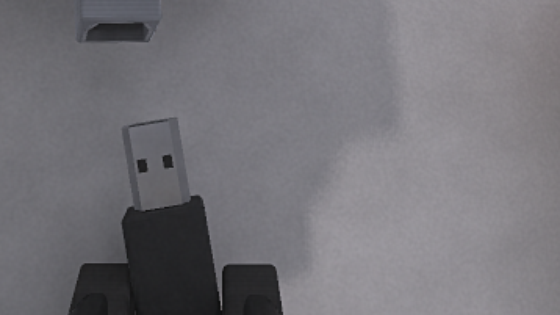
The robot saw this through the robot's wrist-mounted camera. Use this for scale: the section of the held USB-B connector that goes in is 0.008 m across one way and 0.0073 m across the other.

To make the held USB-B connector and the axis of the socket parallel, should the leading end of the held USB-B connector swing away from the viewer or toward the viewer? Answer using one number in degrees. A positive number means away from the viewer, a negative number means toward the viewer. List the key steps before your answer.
If it were straight, the held USB-B connector would be seen about 78° from end-on
It's seen about 91° from end-on
Its back end leans 91 - 78 = 13° away from the viewer, so its leading end points toward the viewer
=> 13
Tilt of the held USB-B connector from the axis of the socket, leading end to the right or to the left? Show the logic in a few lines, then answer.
Leading end at [149, 121]
20 mm back along its center line: [172, 262]
If it were straight, that would be at [159, 266]
The difference has a component of 14.1 px to the right
At about 7.26 px/mm, that's 14.1 / 7.26 = 1.9 mm
Its back end leans asin(1.9 / 20) = 5° that way, so its leading end points to the left
=> Left
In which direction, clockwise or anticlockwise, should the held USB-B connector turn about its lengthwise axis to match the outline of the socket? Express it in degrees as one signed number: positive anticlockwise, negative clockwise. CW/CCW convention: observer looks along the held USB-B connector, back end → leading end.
-12
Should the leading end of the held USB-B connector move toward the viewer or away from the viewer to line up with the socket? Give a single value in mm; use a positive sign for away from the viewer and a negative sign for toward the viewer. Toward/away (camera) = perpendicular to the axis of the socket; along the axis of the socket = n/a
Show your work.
Leading end at [149, 121], socket at [117, 32]
Gap along the axis ≈ 10.9 mm
Pushed straight in, it lands at [144, 48]
Its miss has a component of 17.8 px away from the viewer
Scale that way ≈ 2.19 px/mm
Offset = 17.8 / 2.19 = 8.1 mm
=> -8.1
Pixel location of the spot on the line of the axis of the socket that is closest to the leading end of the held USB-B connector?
[122, 110]
